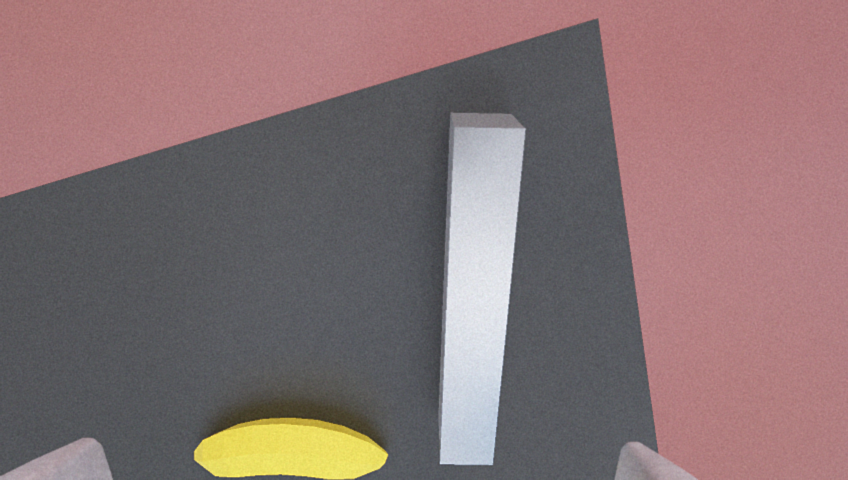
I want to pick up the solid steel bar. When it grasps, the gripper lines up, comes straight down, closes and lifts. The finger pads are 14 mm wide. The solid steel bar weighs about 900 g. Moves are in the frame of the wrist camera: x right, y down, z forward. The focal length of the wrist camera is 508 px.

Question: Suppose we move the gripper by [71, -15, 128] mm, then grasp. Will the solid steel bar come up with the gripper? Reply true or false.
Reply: false

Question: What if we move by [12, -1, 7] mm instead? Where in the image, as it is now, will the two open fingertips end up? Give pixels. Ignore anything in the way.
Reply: [194, 446] and [663, 450]
